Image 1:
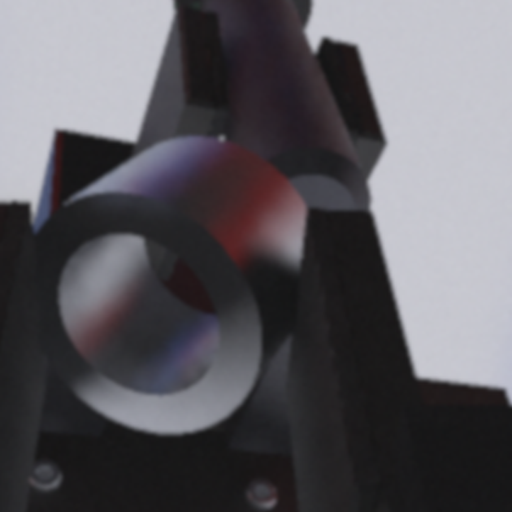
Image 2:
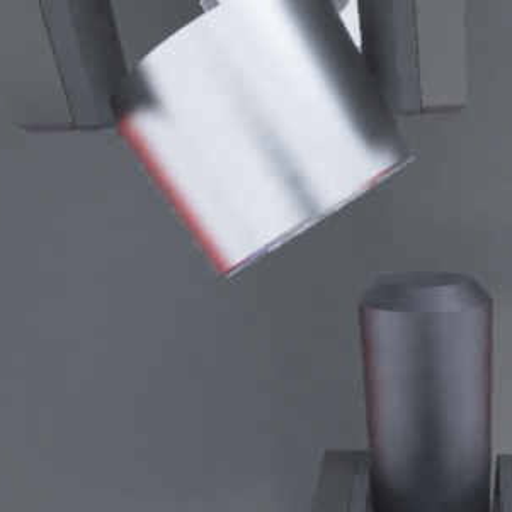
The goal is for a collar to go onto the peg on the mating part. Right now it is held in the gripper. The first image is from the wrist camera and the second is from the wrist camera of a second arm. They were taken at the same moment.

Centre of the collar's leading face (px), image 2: [317, 219]
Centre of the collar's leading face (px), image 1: [211, 247]
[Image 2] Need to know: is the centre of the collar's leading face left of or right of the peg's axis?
Left
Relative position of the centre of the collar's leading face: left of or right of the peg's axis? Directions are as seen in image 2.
Left
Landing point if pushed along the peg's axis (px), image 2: [323, 282]
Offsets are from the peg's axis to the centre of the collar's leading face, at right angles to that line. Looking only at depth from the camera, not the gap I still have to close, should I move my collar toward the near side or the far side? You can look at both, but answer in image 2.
Toward the far side.
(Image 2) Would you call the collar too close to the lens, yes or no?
Yes
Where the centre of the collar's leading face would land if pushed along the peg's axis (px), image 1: [207, 215]
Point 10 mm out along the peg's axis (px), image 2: [421, 169]
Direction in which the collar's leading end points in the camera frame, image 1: [0.37, -0.38, 0.85]
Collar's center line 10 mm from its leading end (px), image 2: [252, 114]
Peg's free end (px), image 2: [425, 278]
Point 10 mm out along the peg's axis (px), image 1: [324, 274]
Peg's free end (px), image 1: [307, 217]
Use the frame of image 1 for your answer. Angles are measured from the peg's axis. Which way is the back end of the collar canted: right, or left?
It's canted left.
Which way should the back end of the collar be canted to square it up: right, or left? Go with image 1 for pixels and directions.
It should be canted right.
